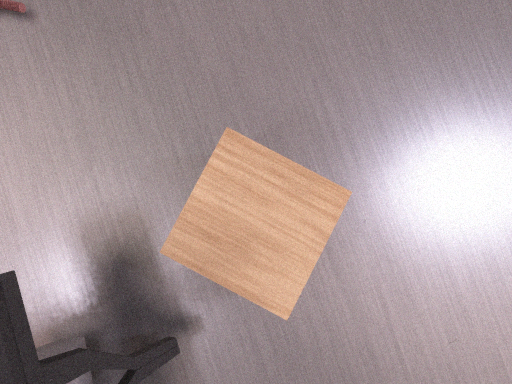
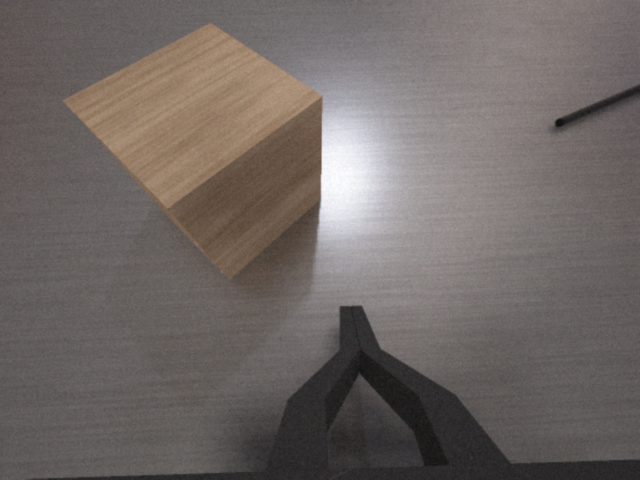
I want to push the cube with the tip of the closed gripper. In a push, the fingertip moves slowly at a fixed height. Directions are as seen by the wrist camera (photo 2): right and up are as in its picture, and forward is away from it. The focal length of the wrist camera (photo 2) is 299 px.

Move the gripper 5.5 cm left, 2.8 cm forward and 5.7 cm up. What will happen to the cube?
It slides along with almost no turn.

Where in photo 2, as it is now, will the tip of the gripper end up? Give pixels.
[232, 185]
